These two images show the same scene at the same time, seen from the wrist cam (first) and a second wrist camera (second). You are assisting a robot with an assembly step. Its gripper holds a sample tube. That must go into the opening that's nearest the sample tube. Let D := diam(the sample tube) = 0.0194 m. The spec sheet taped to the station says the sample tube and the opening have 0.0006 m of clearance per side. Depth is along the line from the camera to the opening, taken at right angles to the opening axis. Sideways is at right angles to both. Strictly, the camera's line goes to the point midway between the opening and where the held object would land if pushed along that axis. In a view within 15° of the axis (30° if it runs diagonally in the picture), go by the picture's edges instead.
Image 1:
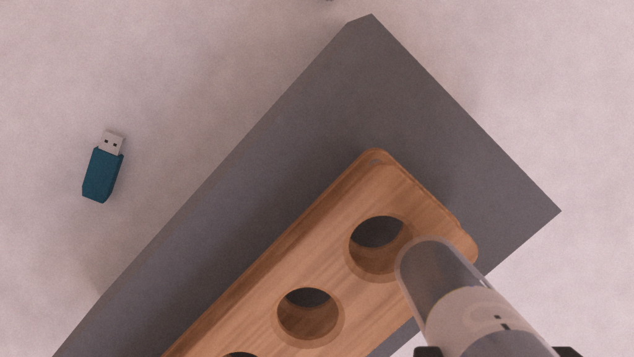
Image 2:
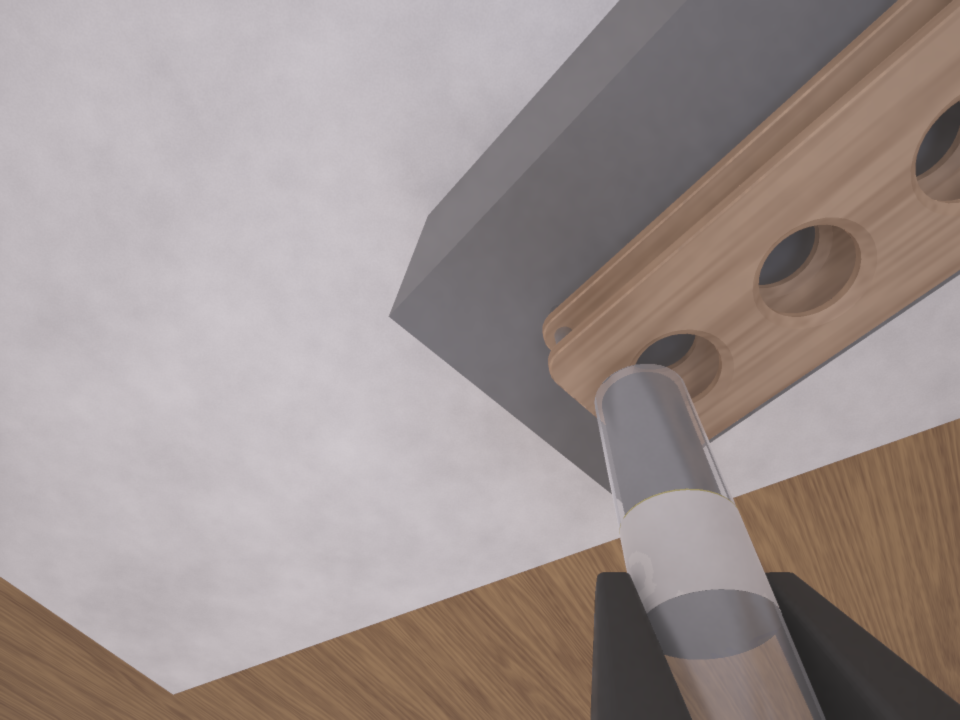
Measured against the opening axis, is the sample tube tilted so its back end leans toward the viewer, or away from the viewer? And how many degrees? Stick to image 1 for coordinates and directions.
toward, 5.7°

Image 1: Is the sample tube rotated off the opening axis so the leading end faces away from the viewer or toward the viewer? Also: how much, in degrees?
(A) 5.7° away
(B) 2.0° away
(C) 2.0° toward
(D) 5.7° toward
A

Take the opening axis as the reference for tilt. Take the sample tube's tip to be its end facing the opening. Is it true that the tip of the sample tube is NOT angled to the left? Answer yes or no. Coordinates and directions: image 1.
no

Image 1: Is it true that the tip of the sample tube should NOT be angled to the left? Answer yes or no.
yes

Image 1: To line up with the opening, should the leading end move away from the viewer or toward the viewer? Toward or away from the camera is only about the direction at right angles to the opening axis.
toward

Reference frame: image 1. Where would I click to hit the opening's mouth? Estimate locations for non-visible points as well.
(382, 248)

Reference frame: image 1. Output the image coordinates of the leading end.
(426, 265)

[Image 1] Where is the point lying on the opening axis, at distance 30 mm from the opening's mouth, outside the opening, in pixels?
(400, 306)

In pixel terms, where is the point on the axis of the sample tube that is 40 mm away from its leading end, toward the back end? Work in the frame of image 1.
(482, 345)

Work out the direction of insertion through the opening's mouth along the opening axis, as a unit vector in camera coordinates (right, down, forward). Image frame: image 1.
[-0.01, -0.31, 0.95]

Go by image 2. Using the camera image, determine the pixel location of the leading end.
(639, 396)

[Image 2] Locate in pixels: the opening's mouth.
(679, 376)

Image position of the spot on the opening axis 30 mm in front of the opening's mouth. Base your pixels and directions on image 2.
(728, 462)

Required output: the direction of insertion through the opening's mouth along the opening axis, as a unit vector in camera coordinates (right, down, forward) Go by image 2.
[0.02, -0.50, 0.87]

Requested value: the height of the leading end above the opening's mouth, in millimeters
9.3 mm

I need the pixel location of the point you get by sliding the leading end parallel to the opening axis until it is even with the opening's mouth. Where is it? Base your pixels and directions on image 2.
(629, 374)

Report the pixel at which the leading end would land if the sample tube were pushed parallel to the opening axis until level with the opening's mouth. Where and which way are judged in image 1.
(419, 250)
